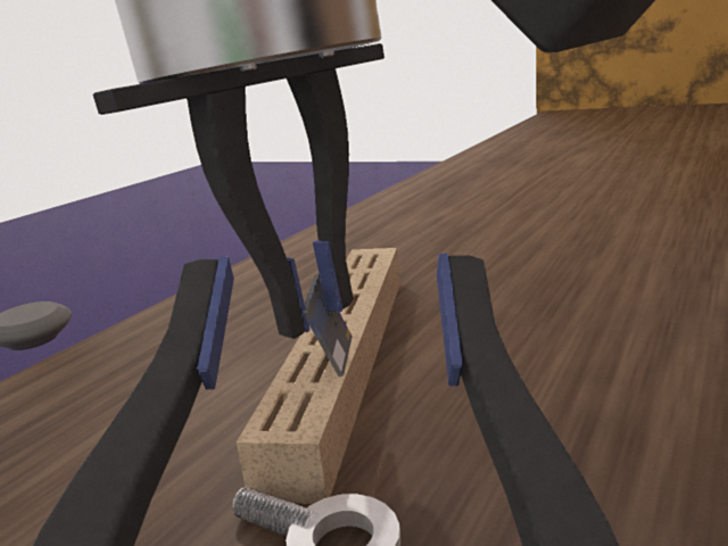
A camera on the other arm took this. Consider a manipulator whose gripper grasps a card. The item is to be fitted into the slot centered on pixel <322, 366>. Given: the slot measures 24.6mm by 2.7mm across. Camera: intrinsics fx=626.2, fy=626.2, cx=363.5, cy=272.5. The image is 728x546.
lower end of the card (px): [346, 356]
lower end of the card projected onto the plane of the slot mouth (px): [347, 367]
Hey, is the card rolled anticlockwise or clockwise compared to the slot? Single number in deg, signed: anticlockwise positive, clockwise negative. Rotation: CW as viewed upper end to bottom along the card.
0
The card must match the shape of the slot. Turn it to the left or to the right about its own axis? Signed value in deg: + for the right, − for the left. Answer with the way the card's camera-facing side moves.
0
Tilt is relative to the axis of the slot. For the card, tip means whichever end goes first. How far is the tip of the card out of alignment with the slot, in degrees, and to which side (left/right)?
18 degrees, right
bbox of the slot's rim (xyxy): [311, 351, 332, 382]
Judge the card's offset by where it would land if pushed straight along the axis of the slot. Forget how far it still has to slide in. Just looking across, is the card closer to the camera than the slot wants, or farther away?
closer
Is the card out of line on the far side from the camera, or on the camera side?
On the camera side, 3.6 mm.
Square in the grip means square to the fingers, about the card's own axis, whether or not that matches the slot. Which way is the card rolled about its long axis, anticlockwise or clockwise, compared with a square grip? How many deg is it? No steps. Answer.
anticlockwise, 29 deg
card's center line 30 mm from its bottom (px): [312, 295]
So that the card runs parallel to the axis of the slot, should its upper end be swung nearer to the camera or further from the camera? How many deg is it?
further, 7 deg
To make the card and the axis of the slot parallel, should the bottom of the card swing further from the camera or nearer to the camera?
nearer
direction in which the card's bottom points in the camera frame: [0.39, 0.80, 0.45]
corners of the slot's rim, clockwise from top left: [326, 351], [332, 351], [318, 382], [311, 382]
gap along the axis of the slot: 4.7 mm
